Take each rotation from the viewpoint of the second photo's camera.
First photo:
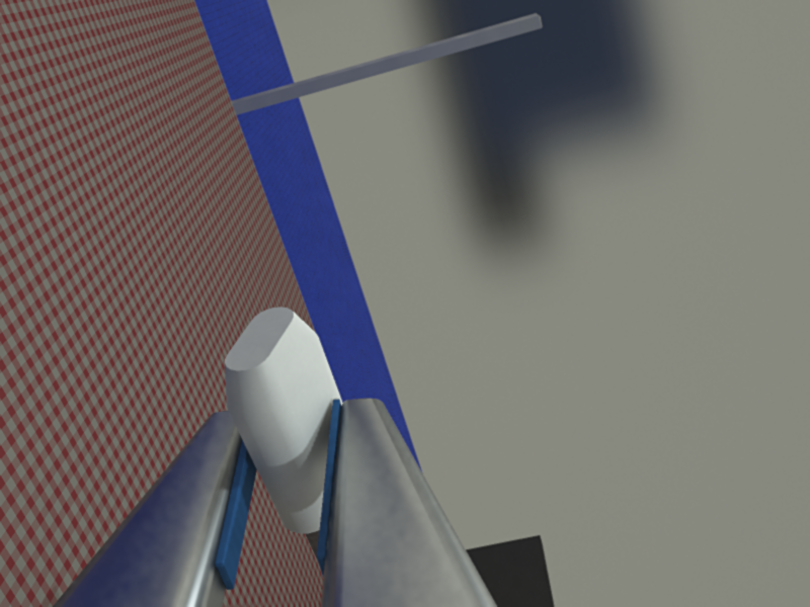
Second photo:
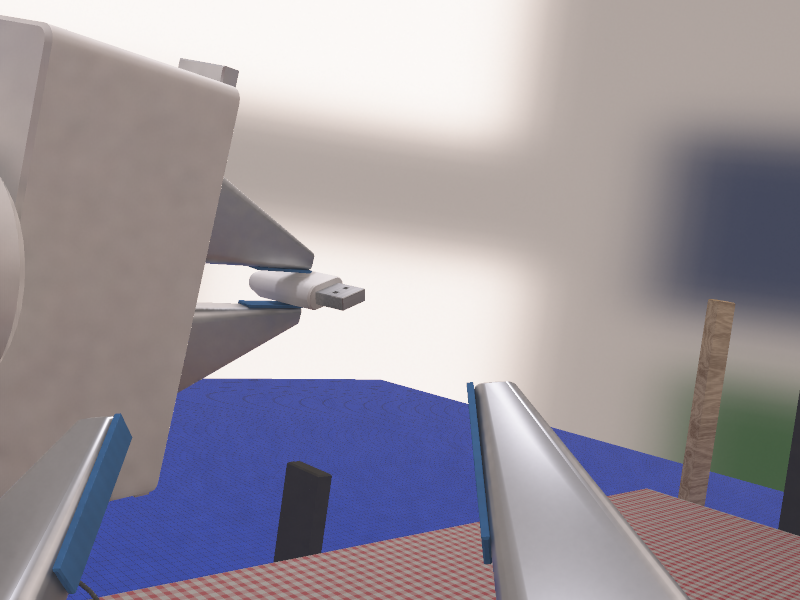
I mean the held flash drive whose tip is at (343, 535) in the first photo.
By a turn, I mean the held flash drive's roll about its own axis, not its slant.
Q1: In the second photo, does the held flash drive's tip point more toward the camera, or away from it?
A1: Toward

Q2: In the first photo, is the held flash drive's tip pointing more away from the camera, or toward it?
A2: Away

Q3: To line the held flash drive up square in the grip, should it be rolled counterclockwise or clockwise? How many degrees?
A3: Clockwise, 18 deg

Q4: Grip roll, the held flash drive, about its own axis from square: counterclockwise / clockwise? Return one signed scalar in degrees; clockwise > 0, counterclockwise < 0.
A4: -18
